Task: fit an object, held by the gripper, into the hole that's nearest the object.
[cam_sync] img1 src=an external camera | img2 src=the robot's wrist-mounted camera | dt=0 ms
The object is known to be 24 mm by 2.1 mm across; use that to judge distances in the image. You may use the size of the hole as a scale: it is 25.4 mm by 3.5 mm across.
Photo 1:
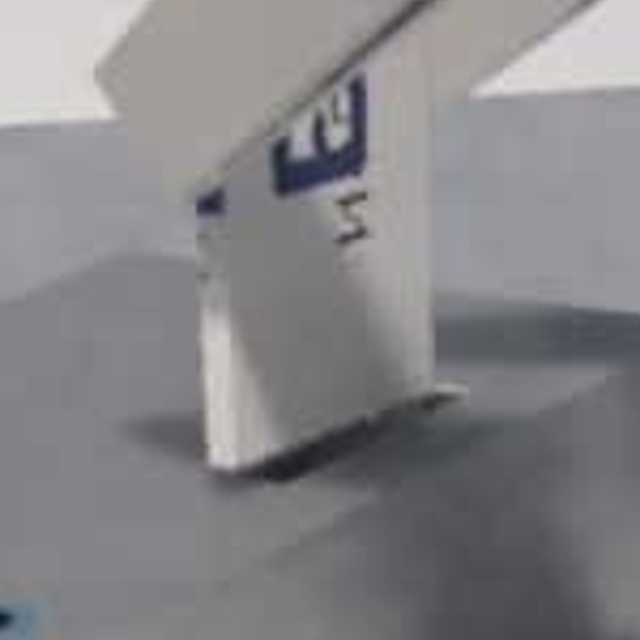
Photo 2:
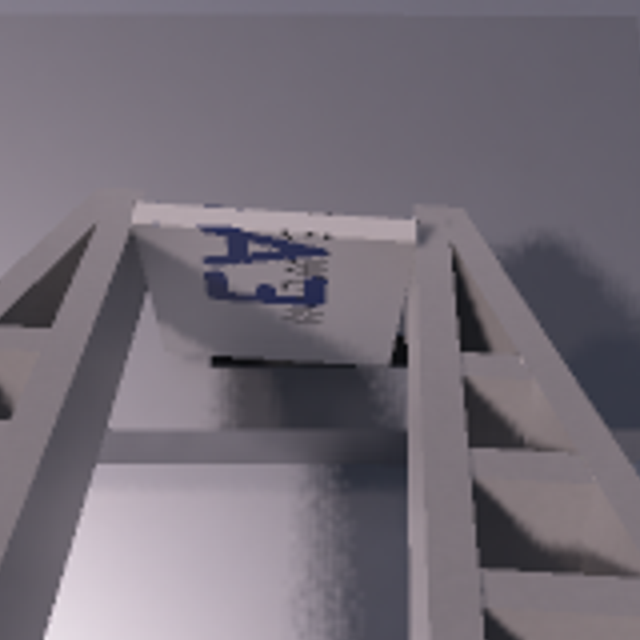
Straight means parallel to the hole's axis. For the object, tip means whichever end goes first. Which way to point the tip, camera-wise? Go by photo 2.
Away from the camera.

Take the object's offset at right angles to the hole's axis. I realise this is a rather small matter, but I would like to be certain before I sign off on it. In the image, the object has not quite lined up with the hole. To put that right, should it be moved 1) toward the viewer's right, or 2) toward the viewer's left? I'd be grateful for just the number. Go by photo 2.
1

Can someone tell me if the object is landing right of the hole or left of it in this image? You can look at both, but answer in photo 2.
It's landing left of it.

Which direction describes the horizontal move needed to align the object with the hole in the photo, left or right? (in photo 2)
Right

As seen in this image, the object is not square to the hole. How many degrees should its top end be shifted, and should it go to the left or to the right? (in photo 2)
2 degrees, to the left

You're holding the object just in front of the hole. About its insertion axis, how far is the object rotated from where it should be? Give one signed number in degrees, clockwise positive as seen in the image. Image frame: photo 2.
+3°
